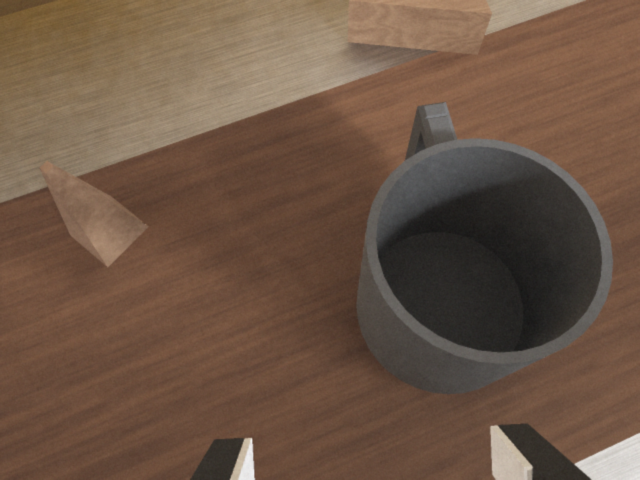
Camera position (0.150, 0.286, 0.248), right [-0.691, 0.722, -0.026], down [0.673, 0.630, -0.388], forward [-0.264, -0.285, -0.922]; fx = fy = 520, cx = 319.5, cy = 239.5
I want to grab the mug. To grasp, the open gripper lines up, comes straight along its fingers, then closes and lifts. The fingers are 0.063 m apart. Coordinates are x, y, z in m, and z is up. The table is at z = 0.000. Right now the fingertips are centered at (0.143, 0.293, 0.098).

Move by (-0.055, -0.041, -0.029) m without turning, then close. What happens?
It's held firmly, and lifts cleanly.
